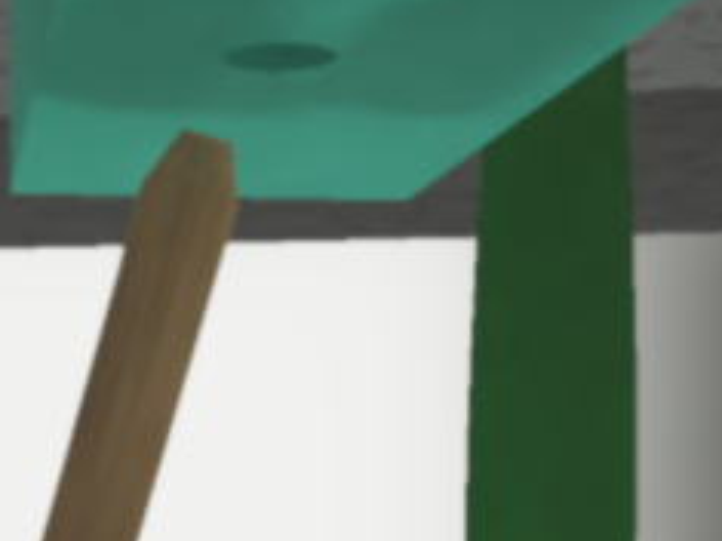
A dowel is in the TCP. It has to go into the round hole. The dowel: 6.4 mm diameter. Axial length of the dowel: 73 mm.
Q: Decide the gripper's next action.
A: Tilt the dowel's tail end 16 degrees to the right and 10 degrees nearer to the camera, pivoting on its leading end. Shift the dowel 4.4 mm to the right and 2.6 mm nearer to the camera. Then guide it straight in.
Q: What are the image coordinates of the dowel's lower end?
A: (207, 135)
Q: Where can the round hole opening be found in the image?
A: (278, 57)
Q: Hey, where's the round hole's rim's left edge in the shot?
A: (220, 58)
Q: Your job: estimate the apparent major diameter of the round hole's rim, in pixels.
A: 117 px
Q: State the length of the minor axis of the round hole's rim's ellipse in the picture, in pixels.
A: 29 px
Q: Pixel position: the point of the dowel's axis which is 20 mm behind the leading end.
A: (119, 438)
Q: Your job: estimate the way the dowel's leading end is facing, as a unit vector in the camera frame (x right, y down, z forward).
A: [0.27, -0.94, -0.22]
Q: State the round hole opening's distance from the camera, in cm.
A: 12.6 cm
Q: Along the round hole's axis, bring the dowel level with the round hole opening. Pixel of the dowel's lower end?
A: (207, 68)
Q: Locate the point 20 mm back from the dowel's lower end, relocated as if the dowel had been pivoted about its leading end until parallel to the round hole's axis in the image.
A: (204, 453)
